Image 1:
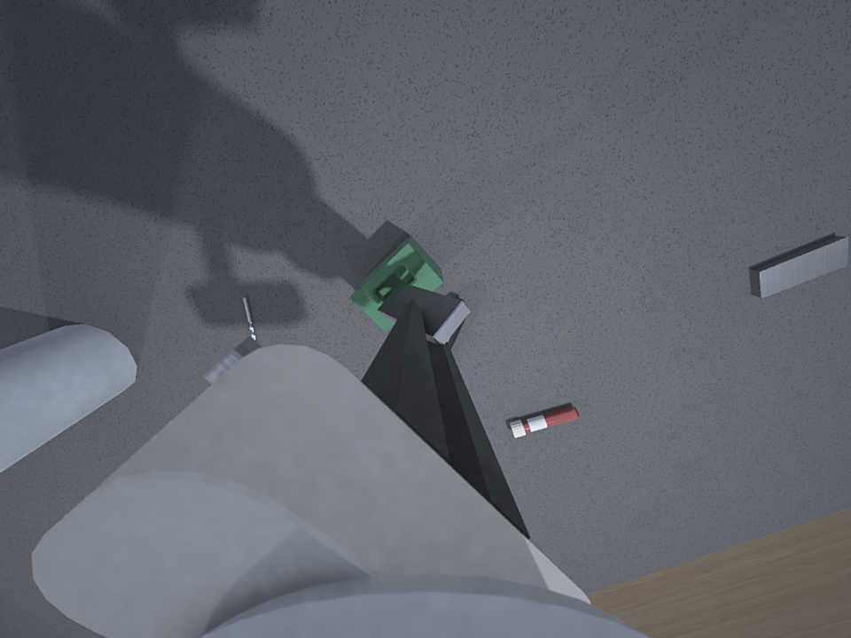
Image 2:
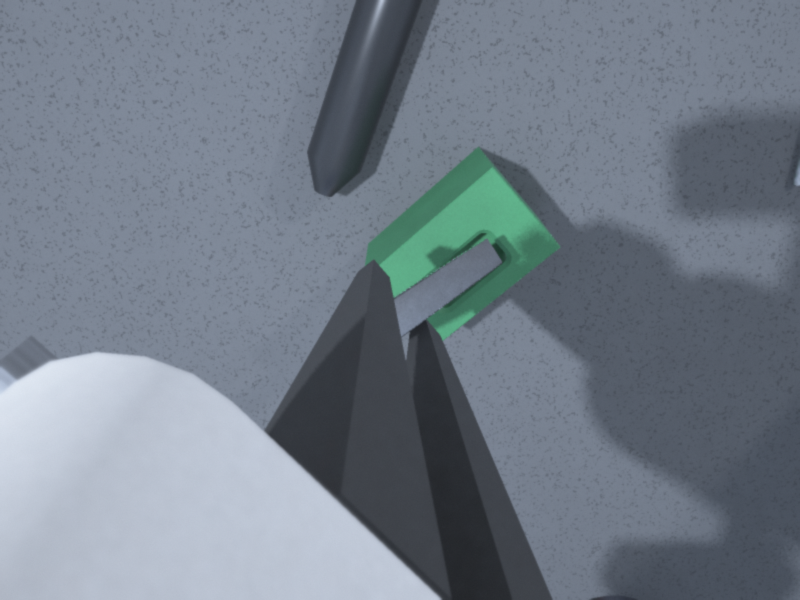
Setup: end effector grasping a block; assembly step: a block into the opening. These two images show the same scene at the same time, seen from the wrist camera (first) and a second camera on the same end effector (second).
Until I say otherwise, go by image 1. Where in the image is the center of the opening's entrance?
(394, 285)
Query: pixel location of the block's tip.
(393, 299)
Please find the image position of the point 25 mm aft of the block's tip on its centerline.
(413, 307)
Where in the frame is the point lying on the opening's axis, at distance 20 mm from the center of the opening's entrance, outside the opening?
(391, 294)
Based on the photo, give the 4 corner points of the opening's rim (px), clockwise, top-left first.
(372, 292), (402, 264), (415, 279), (385, 305)
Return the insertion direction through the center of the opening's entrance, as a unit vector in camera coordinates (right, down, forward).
[0.00, -0.38, 0.93]
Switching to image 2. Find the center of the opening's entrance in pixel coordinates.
(464, 272)
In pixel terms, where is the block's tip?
(467, 266)
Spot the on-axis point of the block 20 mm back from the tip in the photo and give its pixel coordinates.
(434, 289)
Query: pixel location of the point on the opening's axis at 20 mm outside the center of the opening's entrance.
(470, 294)
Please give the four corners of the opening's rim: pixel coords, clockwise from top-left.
(419, 285), (485, 230), (510, 259), (444, 312)
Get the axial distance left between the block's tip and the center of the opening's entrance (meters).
0.0117
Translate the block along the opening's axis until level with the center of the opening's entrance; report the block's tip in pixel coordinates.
(464, 255)
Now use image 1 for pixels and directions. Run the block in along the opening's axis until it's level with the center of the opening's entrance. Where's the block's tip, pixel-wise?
(394, 294)
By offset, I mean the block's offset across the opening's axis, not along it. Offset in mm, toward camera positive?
-5.8 mm
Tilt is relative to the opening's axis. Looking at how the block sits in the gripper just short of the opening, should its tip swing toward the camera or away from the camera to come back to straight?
Its tip should swing 17° toward the camera.
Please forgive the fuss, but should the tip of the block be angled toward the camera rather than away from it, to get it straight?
Yes
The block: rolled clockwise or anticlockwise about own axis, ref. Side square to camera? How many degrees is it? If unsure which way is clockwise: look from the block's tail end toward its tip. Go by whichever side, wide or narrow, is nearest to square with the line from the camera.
22° clockwise
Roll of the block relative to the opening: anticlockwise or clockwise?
clockwise
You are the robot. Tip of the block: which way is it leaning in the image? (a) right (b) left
b
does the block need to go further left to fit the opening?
yes
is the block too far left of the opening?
no
